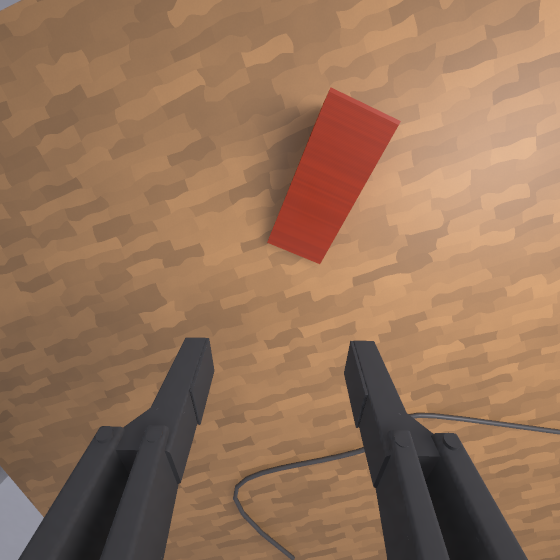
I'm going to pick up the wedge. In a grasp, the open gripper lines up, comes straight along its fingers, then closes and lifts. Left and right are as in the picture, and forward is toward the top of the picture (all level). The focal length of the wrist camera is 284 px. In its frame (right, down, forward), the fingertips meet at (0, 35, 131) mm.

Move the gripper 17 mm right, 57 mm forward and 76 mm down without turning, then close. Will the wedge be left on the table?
Yes

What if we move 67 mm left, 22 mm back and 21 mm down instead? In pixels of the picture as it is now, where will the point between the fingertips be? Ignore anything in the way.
(159, 368)

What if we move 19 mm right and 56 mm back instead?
(315, 450)
